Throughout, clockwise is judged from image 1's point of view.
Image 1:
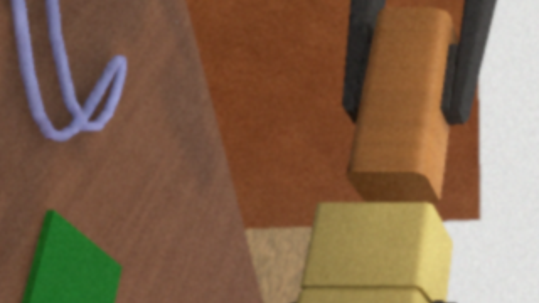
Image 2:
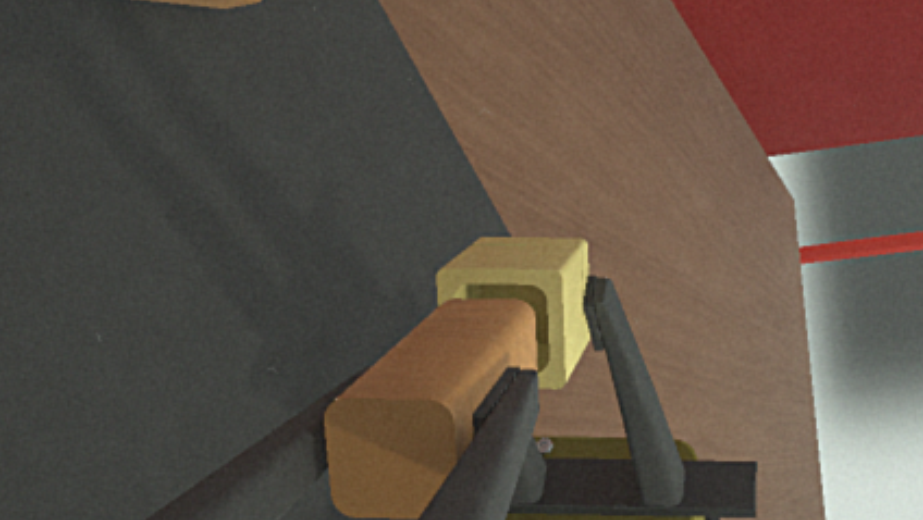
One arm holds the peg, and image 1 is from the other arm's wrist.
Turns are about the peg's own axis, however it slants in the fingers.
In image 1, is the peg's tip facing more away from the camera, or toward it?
Toward
